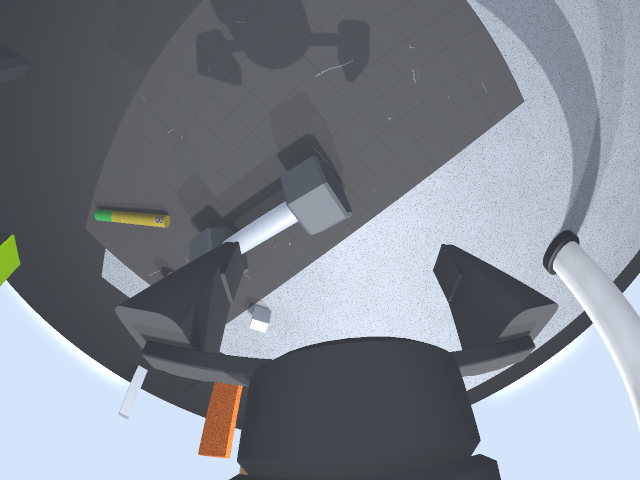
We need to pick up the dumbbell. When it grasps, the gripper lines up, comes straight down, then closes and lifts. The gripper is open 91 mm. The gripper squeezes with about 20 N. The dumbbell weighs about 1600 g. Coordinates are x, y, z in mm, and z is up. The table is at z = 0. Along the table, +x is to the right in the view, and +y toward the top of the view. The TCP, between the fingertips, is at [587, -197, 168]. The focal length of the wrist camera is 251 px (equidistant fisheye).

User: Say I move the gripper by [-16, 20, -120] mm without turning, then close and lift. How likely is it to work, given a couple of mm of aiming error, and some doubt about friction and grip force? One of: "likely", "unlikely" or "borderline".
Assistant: unlikely

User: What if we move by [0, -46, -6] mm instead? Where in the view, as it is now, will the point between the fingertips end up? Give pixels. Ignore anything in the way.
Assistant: [337, 313]

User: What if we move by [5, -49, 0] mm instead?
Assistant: [346, 324]

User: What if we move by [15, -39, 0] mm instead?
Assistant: [364, 313]

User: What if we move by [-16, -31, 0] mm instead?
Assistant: [308, 304]

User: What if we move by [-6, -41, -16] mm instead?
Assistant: [326, 295]

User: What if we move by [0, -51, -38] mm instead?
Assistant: [335, 282]

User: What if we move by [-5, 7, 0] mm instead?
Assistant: [331, 244]

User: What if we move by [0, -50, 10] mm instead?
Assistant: [338, 340]
